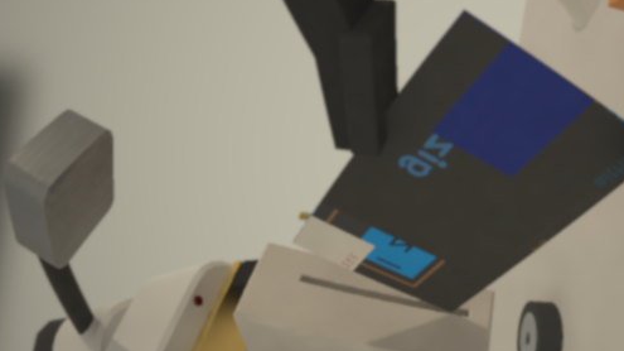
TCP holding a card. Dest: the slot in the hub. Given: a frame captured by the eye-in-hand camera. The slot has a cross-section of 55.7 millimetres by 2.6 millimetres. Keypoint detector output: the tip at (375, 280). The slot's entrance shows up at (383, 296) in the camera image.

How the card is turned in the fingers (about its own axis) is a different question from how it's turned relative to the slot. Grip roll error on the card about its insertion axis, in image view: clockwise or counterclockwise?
counterclockwise

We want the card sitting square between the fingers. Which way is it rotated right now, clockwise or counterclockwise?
Right now it's rotated counterclockwise, by 4.5°.

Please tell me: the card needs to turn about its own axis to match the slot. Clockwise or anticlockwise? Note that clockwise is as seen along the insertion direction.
Clockwise

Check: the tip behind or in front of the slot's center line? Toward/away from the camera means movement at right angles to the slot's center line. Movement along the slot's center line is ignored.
In front

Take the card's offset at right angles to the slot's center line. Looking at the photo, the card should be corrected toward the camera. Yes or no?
No

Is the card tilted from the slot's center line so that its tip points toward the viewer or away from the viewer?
Away

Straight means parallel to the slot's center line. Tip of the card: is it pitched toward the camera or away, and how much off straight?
Away, 7.0°

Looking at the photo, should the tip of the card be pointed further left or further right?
It should be pointed further right.

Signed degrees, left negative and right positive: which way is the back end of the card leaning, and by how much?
+25.9°
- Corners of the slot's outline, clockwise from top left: (302, 274), (469, 309), (468, 316), (299, 280)
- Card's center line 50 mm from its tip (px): (471, 187)
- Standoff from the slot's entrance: 12.7 mm
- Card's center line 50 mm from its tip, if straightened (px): (378, 149)
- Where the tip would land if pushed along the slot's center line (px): (375, 303)
